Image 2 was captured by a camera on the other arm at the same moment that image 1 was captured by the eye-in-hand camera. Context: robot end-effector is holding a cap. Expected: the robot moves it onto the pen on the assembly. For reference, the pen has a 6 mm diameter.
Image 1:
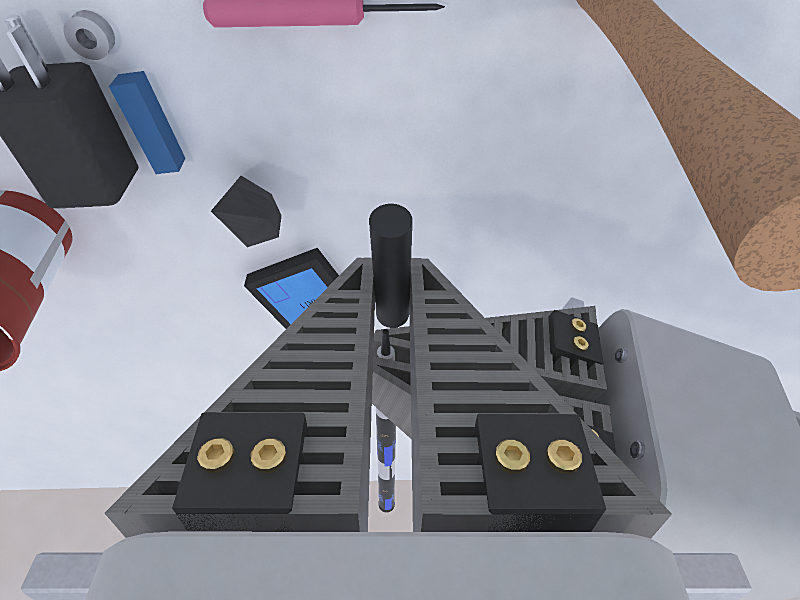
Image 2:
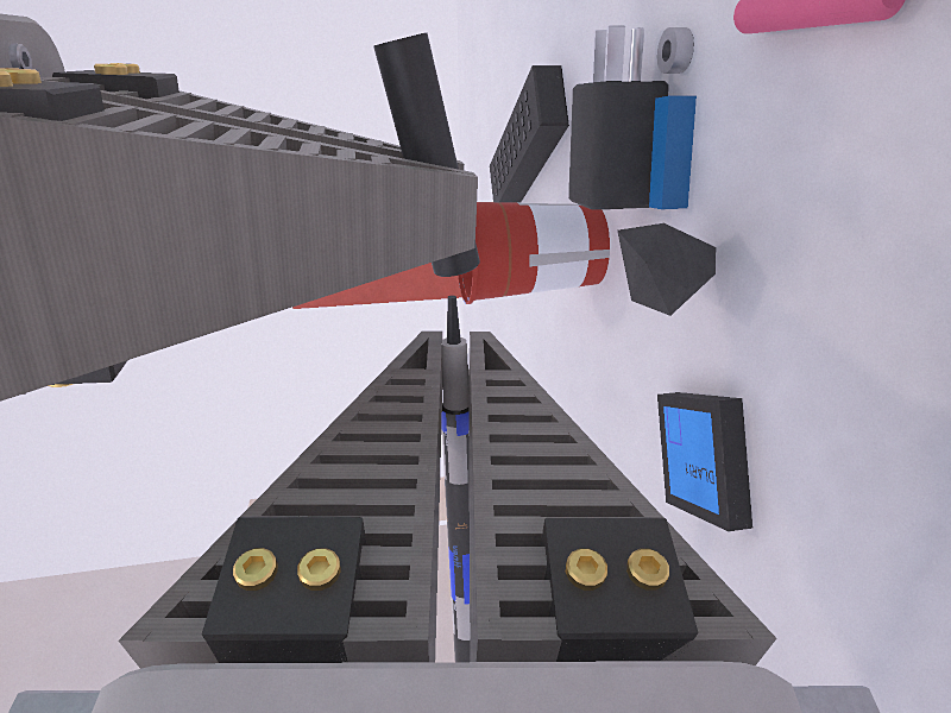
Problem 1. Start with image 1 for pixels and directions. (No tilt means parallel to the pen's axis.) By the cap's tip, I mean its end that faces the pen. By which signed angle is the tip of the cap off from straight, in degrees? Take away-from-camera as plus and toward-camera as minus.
+11°
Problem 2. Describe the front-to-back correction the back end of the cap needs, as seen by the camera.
Leaning away from the camera
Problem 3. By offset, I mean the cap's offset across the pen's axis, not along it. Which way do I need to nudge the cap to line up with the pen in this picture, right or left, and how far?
Left, 2.0 mm
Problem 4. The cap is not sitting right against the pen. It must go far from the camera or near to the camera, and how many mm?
Near to the camera, by 1.0 mm.
